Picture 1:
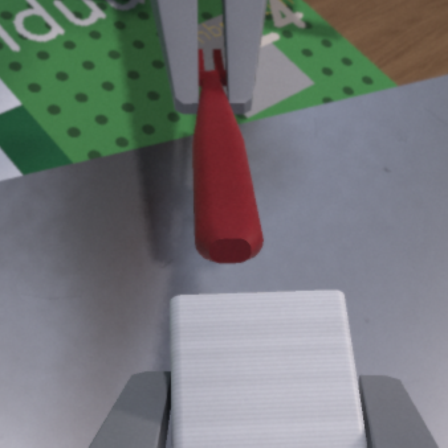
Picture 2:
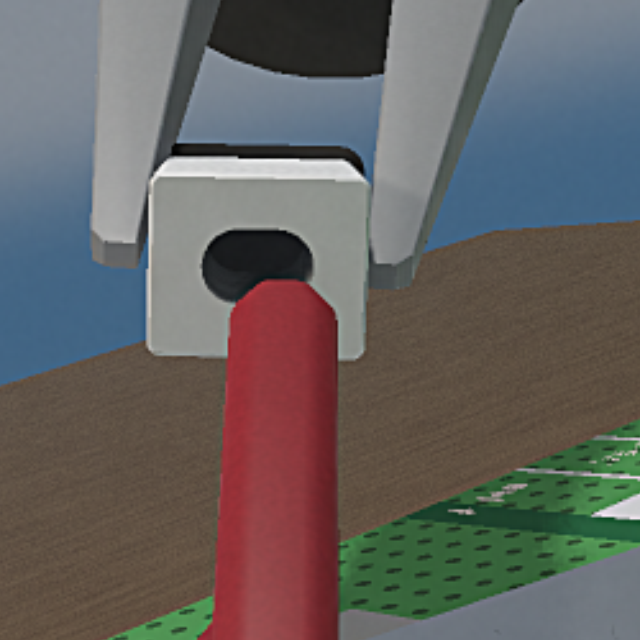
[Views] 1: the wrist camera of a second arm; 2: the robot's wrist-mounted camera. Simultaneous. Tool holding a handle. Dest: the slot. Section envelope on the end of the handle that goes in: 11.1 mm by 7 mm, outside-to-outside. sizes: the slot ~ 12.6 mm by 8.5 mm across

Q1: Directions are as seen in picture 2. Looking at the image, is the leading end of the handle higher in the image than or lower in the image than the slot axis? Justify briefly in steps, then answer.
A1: Leading end at [284, 296], slot at [257, 267]
Gap along the axis ≈ 14.6 mm
Pushed straight in, it lands at [281, 280]
Its miss has a component of 13.3 px toward the bottom of the picture
Scale that way ≈ 8.95 px/mm
Offset = 13.3 / 8.95 = 1.5 mm
So: Lower
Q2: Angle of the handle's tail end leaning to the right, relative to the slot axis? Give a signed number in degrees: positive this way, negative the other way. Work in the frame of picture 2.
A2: -2
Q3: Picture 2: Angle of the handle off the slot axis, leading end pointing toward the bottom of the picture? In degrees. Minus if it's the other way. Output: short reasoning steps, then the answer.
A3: Leading end at [284, 296]
30 mm back along its center line: [278, 500]
If it were straight, that would be at [290, 335]
The difference has a component of 173.6 px toward the bottom of the picture
At about 10.76 px/mm, that's 173.6 / 10.76 = 16.1 mm
Its tail end leans asin(16.1 / 30) = 32° that way, so its leading end points toward the top of the picture
So: -32
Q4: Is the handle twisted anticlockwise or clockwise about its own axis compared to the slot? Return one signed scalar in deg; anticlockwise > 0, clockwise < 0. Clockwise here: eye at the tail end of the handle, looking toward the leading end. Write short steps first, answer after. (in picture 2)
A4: Across its leading end, its midline runs from [252, 294] to [315, 297]
Matched to the slot, that would run from [252, 295] to [315, 297]
So it's rolled about 1° clockwise
So: -1
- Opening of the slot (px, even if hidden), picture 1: [254, 328]
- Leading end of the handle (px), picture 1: [230, 251]
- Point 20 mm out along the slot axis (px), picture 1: [245, 217]
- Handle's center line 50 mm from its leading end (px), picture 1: [219, 152]
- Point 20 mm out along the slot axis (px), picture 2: [259, 287]
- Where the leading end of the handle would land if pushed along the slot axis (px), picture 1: [235, 333]
